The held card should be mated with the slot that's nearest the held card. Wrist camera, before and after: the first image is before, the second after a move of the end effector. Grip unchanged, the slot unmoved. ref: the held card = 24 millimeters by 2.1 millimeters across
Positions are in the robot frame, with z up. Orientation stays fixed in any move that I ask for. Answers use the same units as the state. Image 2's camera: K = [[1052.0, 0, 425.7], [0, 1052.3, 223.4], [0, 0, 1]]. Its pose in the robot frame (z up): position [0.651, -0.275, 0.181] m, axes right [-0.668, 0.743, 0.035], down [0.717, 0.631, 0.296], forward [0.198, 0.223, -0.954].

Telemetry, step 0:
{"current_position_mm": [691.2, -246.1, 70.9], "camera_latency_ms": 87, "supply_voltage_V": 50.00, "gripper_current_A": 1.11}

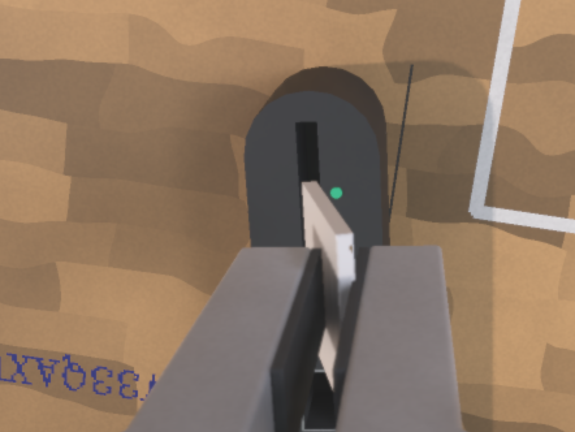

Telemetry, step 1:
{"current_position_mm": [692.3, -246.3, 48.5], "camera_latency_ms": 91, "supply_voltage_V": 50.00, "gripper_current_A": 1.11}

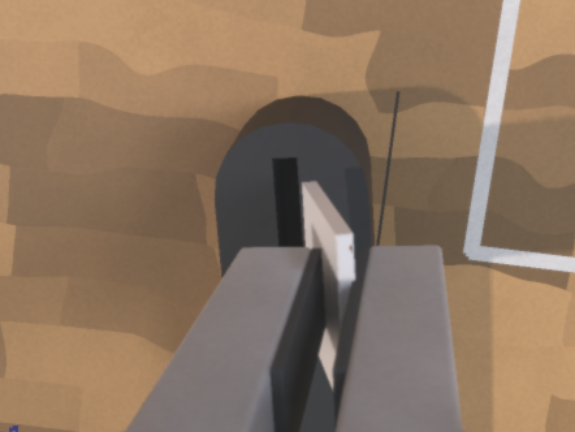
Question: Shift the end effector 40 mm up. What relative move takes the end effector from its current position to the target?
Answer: [0.0, 0.0, 40.0]
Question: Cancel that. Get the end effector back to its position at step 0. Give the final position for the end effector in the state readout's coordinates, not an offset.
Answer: [691.2, -246.1, 70.9]
